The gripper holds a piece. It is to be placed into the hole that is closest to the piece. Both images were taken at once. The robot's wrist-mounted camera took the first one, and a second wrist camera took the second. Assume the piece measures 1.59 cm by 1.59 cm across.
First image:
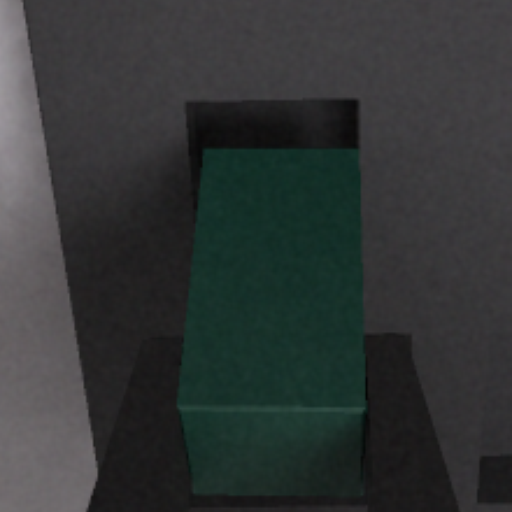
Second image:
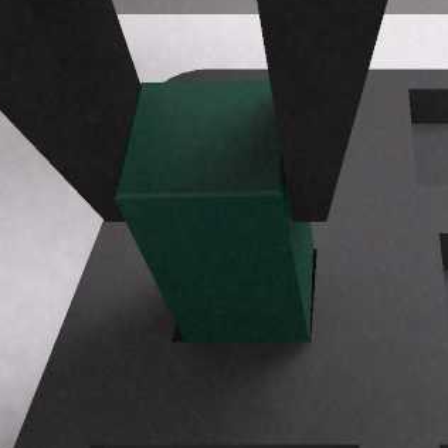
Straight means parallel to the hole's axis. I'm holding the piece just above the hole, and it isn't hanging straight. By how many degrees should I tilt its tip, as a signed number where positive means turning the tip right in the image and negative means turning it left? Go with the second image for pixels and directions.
-4°

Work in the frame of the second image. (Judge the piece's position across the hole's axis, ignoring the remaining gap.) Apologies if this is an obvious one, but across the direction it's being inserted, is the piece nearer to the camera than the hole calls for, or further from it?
nearer

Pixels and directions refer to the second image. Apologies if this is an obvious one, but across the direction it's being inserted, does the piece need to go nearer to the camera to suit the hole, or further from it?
further

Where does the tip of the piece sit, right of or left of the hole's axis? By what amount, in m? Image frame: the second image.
0.001 m right

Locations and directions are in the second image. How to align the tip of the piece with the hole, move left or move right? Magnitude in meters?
0.001 m left

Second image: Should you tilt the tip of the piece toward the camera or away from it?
toward

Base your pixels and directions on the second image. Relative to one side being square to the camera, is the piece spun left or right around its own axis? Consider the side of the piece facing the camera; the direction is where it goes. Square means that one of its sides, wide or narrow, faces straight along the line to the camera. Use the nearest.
Left
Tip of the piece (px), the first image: (284, 195)
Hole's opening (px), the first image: (274, 169)
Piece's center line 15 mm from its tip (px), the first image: (279, 318)
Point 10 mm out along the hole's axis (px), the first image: (273, 232)
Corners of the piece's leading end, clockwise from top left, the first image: (204, 146), (359, 146), (357, 240), (215, 240)
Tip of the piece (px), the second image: (252, 292)
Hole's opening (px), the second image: (248, 292)
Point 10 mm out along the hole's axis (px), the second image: (239, 236)
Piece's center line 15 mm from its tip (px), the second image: (232, 221)
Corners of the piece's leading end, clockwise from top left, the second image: (200, 245), (313, 243), (309, 343), (186, 345)
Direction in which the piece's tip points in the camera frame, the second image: [0.03, 0.52, 0.85]
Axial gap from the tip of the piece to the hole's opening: 0.002 m
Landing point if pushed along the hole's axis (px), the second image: (254, 302)
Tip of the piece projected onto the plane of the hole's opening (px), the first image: (284, 183)
